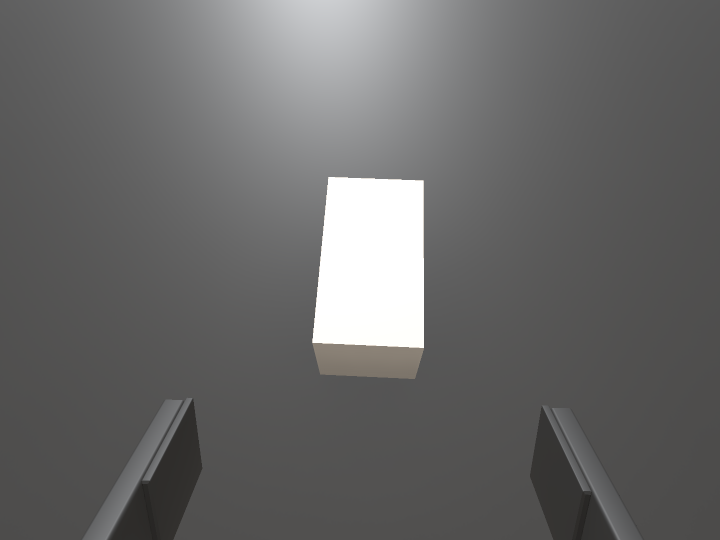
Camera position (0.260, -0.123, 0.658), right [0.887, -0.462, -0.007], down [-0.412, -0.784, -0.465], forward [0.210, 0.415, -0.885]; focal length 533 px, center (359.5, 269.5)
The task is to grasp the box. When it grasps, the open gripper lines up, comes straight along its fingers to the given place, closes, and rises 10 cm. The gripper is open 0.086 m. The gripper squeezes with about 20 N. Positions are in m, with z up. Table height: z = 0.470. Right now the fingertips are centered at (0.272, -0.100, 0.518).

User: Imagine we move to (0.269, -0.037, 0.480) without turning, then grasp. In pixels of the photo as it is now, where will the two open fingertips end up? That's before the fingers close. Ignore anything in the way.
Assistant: (160, 300) and (394, 304)

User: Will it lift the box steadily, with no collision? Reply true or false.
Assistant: false
